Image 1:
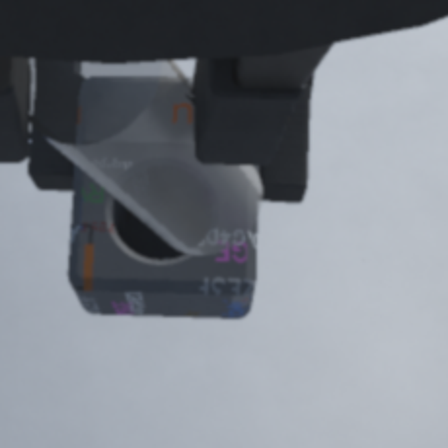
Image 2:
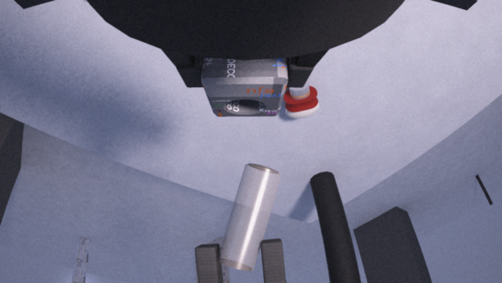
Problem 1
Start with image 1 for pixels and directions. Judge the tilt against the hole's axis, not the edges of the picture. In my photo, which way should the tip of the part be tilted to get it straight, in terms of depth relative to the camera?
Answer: Away from the camera
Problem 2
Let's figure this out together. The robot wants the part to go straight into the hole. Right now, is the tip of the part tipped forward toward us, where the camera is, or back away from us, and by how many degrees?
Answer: Forward toward us, 2 degrees.
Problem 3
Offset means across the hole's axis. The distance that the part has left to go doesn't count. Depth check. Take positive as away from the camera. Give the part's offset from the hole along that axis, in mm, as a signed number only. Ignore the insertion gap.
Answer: -9.0
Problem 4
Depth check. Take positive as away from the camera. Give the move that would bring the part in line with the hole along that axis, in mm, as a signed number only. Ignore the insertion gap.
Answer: +9.0
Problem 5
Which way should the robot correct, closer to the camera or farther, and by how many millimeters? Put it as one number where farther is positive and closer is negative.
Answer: +9.0 mm
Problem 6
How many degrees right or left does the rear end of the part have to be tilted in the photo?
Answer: 17° right.
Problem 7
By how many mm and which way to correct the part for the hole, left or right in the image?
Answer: 8.5 mm left
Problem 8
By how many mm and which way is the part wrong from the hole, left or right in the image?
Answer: 8.5 mm right
